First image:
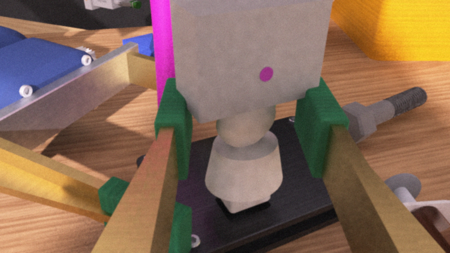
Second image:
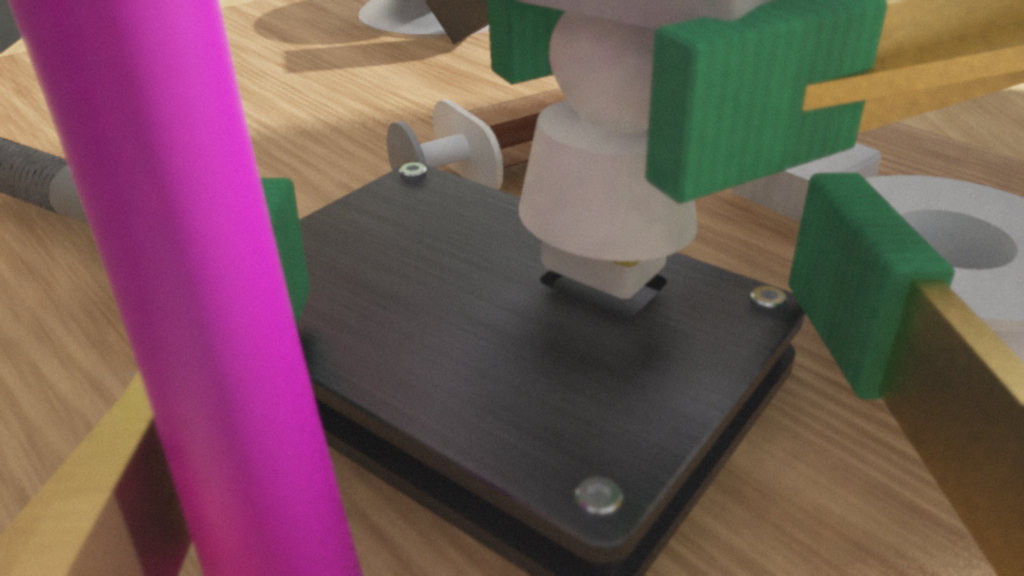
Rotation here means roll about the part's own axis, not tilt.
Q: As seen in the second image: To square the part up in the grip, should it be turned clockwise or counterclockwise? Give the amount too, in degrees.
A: Clockwise, 25°
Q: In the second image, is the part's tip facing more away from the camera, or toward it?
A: Away
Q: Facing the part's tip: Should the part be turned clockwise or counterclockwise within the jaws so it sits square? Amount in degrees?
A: Counterclockwise, 25°
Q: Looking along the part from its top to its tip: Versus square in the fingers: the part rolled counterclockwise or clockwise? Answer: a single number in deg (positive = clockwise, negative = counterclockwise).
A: -25
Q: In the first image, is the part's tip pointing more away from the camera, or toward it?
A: Away
